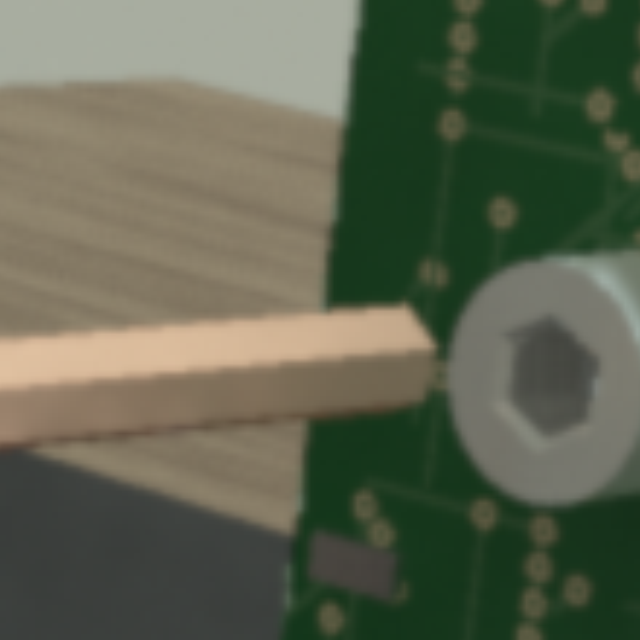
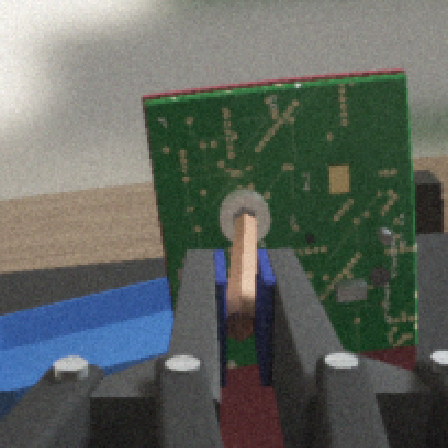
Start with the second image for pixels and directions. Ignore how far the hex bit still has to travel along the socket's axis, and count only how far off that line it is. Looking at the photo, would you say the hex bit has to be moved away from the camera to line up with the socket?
Yes
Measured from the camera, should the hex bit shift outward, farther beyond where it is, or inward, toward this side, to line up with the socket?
Outward
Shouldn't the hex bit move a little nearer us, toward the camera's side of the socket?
No
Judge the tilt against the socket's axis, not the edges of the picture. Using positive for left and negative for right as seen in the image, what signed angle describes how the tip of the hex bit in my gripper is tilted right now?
-4°
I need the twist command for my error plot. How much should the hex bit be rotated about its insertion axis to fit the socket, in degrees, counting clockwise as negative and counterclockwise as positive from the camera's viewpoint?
6°
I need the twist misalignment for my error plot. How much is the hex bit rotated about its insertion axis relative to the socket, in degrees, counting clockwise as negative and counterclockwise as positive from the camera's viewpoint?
-6°
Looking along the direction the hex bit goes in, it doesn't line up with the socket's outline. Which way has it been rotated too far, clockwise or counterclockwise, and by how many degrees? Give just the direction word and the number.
clockwise 6
